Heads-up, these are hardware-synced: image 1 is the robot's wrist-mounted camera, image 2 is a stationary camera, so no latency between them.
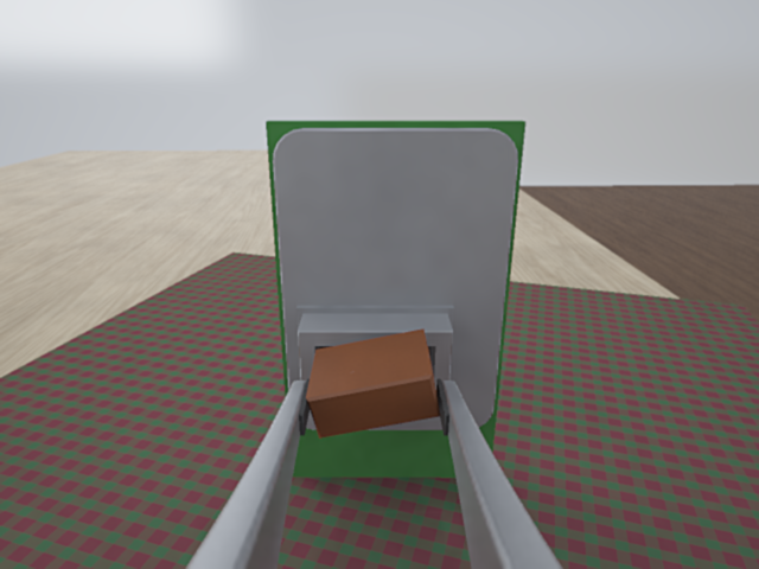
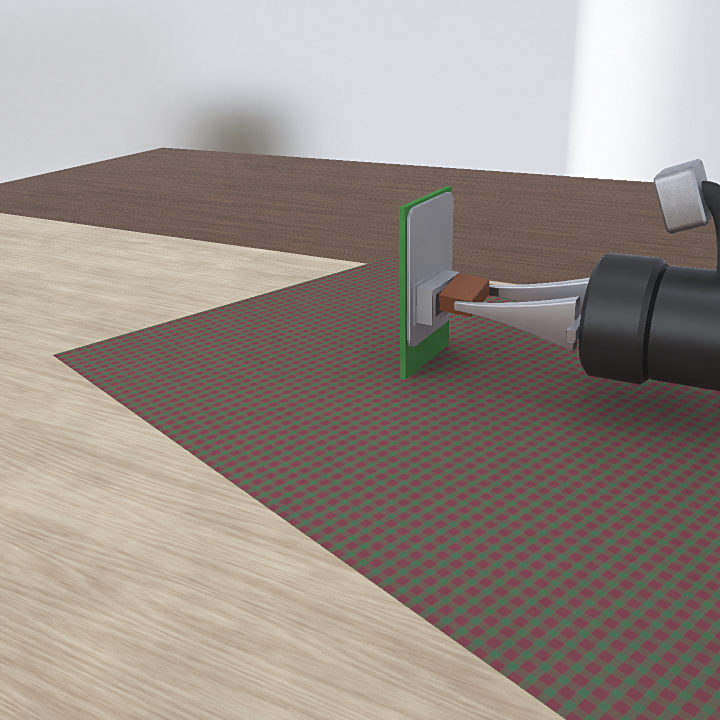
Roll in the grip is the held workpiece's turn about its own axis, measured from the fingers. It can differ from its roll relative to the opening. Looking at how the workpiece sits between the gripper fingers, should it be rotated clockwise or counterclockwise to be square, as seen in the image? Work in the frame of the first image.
Clockwise
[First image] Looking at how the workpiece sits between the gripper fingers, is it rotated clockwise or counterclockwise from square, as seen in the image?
Counterclockwise
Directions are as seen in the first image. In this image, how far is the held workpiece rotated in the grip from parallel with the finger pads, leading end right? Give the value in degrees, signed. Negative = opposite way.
0
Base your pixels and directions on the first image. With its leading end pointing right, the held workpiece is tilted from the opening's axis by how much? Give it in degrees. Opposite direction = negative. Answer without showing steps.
0
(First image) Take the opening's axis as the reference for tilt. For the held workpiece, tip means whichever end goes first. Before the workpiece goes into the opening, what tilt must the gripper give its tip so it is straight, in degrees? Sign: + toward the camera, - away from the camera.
-2°
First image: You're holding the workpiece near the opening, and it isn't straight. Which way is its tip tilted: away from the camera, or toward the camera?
toward
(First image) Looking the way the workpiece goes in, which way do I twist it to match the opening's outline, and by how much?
Clockwise, 13°
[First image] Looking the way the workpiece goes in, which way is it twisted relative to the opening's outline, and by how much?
Counterclockwise, 13°
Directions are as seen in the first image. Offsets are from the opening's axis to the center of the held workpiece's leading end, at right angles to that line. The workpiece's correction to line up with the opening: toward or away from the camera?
Away
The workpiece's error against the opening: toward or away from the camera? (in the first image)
Toward
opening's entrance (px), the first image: [375, 370]
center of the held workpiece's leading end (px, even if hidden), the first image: [374, 356]
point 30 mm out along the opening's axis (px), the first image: [375, 430]
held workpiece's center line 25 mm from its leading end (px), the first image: [373, 407]
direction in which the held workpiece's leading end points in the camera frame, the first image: [0.00, -0.40, 0.92]
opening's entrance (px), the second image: [446, 298]
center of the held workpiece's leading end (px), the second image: [448, 291]
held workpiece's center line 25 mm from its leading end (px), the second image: [479, 297]
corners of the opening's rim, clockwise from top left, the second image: [435, 294], [457, 280], [456, 301], [435, 317]
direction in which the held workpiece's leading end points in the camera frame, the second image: [-0.86, -0.22, 0.46]
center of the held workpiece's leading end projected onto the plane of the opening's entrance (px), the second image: [446, 291]
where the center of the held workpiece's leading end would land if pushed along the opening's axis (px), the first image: [374, 354]
